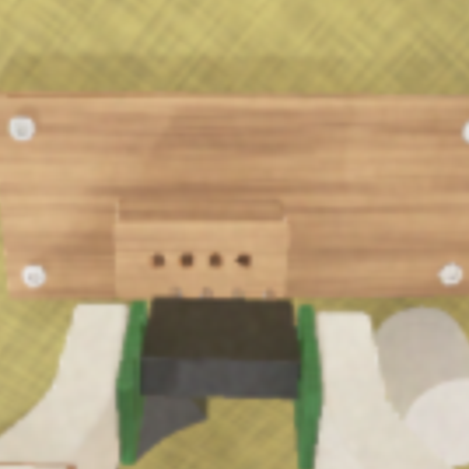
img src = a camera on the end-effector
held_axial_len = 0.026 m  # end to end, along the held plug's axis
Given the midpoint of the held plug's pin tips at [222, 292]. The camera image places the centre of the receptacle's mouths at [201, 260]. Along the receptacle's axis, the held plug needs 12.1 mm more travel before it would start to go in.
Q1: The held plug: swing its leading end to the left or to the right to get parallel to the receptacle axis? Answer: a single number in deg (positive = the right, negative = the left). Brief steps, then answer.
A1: Leading end at [222, 292]
20 mm back along its center line: [220, 358]
If it were straight, that would be at [230, 360]
The difference has a component of 10.0 px to the left
At about 7.17 px/mm, that's 10.0 / 7.17 = 1.4 mm
Its rear end leans asin(1.4 / 20) = 4° that way, so its leading end points to the right
=> -4
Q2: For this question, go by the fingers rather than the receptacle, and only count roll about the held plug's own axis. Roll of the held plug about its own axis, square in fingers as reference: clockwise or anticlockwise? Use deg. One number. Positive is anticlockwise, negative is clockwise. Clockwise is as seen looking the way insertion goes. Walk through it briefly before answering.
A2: Across its leading end, its midline runs from [170, 291] to [274, 294]
Square in the fingers, that would run from [170, 290] to [274, 294]
So it's rolled about 0°
=> 0
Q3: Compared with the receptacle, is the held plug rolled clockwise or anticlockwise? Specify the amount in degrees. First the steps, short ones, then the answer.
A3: Across its leading end, its midline runs from [170, 291] to [274, 294]
Matched to the receptacle, that would run from [170, 291] to [274, 294]
So it's rolled about 0°
=> 0°
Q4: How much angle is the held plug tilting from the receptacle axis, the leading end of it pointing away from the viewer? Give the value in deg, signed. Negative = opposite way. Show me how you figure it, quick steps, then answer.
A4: Leading end at [222, 292]
20 mm back along its center line: [220, 358]
If it were straight, that would be at [230, 360]
The difference has a component of 3.7 px toward the viewer
At about 6.04 px/mm, that's 3.7 / 6.04 = 0.6 mm
Its rear end leans asin(0.6 / 20) = 2° that way, so its leading end points away from the viewer
=> +2
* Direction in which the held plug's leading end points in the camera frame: [0.02, -0.41, 0.91]
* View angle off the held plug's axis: 27°
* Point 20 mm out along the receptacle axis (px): [206, 318]
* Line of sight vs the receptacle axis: 26°
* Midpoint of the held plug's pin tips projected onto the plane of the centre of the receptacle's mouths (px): [218, 259]
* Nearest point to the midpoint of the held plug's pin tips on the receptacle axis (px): [204, 293]
